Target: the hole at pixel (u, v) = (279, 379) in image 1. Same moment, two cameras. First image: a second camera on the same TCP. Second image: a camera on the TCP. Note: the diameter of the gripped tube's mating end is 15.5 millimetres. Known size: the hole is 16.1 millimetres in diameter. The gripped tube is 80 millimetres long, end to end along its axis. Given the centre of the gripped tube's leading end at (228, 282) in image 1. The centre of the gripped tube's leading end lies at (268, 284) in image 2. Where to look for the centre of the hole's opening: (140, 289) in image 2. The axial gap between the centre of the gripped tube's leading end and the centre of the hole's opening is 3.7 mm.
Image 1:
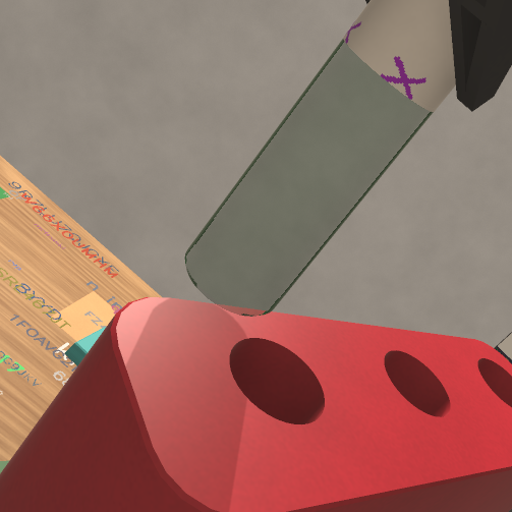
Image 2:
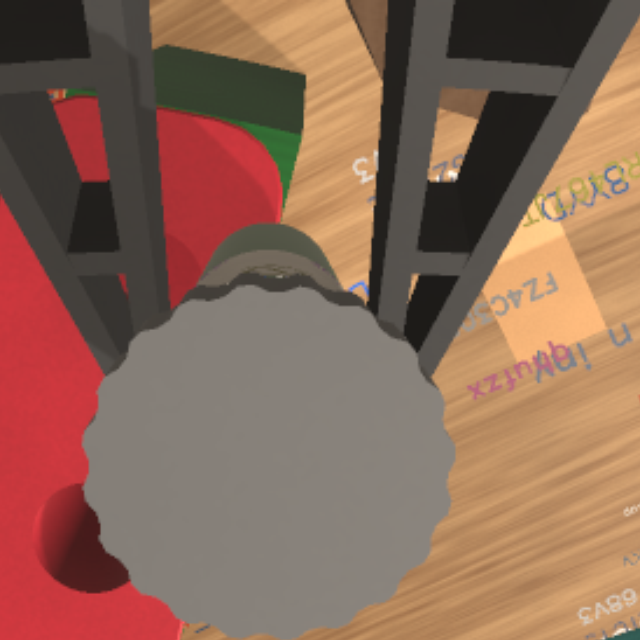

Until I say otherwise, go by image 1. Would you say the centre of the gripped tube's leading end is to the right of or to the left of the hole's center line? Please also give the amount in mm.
14.6 mm left

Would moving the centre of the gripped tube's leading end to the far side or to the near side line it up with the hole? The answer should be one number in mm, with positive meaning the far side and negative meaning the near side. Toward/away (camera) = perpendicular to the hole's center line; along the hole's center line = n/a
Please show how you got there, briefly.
Tip at (228, 282), hole at (279, 379)
Gap along the axis ≈ 3.7 mm
Pushed straight in, it lands at (215, 300)
Its miss has a component of 25.4 px to the far side
Scale that way ≈ 3.8 px/mm
Offset = 25.4 / 3.8 = 6.7 mm
Answer: -6.7
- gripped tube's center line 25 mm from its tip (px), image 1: (326, 156)
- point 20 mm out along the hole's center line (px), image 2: (119, 312)
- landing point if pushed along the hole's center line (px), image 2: (268, 280)
